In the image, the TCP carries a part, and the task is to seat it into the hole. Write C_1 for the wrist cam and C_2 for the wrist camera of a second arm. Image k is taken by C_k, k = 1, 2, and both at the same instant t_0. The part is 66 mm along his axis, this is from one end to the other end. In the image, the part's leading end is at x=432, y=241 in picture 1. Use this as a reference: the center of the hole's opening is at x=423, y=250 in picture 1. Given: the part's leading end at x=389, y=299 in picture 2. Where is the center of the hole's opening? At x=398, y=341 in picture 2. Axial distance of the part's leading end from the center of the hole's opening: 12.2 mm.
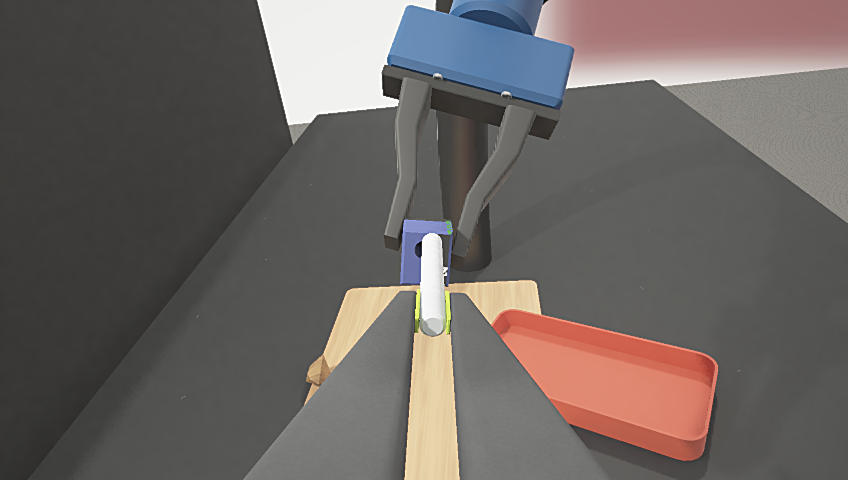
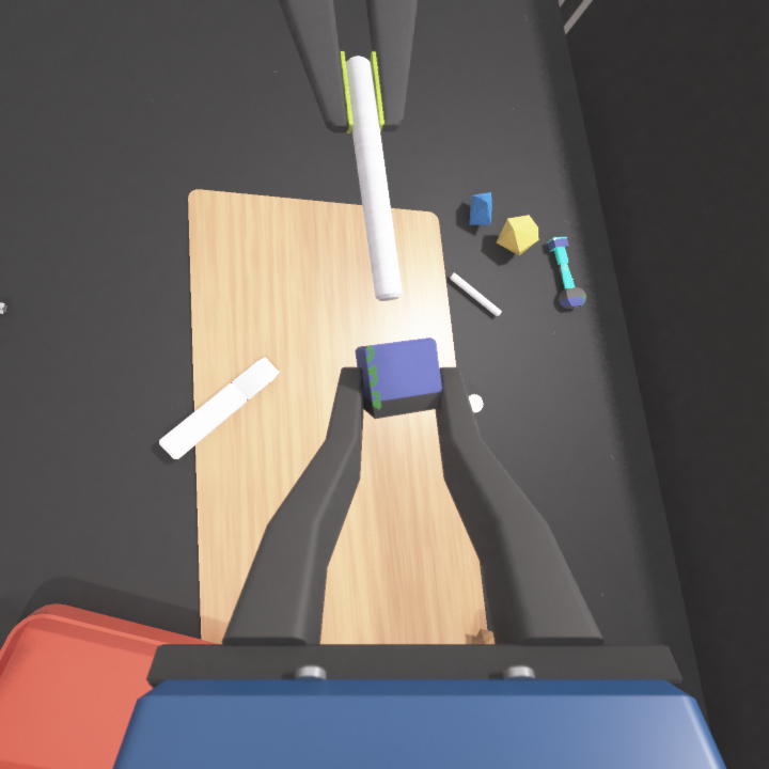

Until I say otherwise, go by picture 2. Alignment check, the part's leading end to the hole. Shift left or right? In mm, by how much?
1 mm right
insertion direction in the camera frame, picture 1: [0.00, -0.29, 0.96]
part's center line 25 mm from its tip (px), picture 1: x=432, y=267
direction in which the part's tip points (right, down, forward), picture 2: [0.14, 0.99, 0.02]
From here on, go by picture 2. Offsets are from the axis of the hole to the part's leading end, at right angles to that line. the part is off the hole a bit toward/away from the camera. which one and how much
toward, 8 mm
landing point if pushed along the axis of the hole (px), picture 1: x=431, y=233
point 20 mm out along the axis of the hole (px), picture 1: x=423, y=266
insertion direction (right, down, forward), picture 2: [0.13, 0.99, 0.09]
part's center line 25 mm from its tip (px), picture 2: x=377, y=210
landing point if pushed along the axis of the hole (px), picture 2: x=394, y=342
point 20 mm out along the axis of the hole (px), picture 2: x=389, y=274
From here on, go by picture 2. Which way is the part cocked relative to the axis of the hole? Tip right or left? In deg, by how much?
0 deg
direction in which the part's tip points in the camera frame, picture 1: [0.01, -0.35, 0.94]
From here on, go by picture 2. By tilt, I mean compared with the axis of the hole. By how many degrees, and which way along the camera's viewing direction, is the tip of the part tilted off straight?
4° toward the camera
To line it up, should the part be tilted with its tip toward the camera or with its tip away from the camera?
Tilt it 4° with its tip away from the camera.
